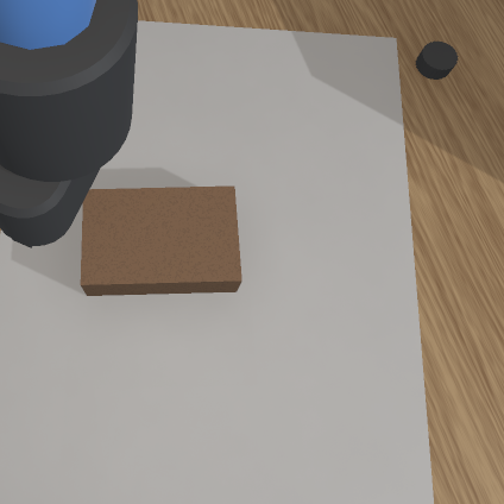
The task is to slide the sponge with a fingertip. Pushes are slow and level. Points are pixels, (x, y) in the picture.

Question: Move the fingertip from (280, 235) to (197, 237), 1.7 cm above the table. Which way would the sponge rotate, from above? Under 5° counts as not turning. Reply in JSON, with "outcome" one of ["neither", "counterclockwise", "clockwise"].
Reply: {"outcome": "neither"}
